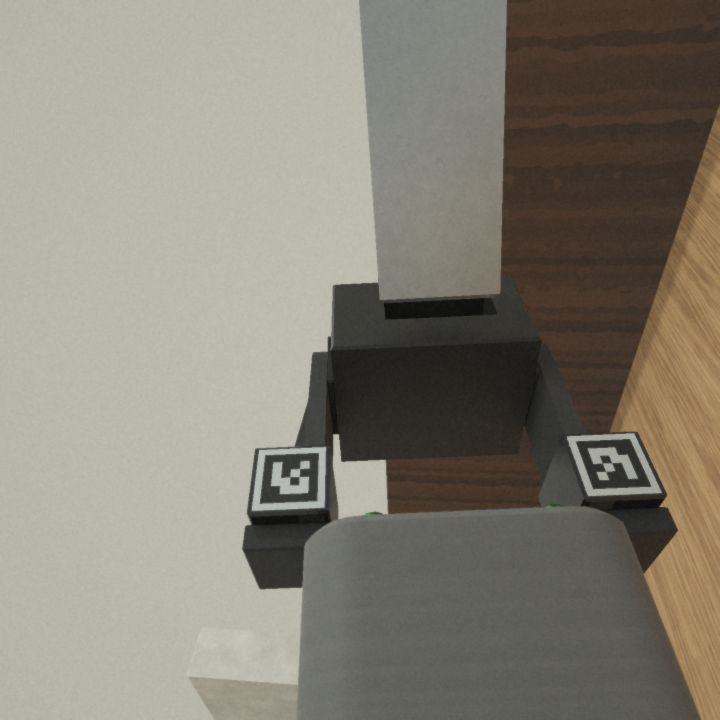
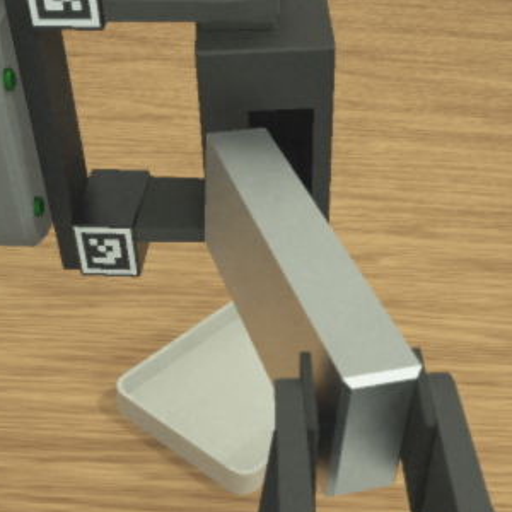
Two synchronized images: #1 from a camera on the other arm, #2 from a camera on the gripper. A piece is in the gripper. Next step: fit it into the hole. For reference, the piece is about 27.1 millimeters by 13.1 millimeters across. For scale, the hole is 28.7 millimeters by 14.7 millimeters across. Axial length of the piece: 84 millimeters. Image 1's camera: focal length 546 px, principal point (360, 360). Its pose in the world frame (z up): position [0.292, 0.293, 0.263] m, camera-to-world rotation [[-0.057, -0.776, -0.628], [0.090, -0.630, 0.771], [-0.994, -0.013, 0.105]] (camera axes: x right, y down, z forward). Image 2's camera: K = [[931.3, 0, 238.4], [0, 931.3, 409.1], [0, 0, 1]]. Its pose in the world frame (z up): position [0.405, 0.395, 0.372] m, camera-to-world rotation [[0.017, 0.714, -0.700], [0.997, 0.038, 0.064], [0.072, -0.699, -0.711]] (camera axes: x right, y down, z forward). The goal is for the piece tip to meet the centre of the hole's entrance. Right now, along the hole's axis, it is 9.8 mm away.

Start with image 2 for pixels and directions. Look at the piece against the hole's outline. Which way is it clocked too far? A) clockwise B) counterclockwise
A
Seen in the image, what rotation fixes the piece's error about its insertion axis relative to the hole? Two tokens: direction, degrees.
anticlockwise 5
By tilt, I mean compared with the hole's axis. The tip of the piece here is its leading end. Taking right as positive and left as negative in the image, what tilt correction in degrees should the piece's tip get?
15°
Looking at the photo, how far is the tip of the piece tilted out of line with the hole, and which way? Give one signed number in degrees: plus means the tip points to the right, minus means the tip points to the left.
-15°
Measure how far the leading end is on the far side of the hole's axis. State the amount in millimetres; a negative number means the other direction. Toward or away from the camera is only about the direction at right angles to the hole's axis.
-2.2
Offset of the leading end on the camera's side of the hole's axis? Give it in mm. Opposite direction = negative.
2.2
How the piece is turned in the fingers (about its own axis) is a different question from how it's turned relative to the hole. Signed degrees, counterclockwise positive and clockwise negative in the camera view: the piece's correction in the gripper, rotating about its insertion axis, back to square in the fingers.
5°
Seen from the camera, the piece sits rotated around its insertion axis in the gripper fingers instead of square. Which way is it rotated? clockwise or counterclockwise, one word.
clockwise
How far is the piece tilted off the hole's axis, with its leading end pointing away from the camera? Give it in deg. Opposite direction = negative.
2
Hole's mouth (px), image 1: (437, 301)
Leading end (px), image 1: (437, 293)
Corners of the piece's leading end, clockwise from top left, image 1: (387, 289), (487, 284), (493, 297), (385, 303)
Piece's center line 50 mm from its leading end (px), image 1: (432, 55)
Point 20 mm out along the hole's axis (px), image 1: (441, 232)
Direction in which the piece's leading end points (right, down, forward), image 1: [0.08, 0.91, 0.40]
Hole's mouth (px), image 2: (281, 165)
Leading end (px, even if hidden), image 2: (232, 184)
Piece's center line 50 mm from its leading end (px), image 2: (305, 315)
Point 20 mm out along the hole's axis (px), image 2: (285, 215)
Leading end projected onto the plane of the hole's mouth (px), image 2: (231, 160)
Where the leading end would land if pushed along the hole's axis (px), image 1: (436, 326)
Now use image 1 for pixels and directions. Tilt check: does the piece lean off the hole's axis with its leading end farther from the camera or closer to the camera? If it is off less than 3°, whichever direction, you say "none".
Closer
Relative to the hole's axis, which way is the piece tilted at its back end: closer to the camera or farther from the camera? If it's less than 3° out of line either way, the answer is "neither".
Farther
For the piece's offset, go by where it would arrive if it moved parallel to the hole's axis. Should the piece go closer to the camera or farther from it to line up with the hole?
Farther
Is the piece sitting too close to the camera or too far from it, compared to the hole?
Too close
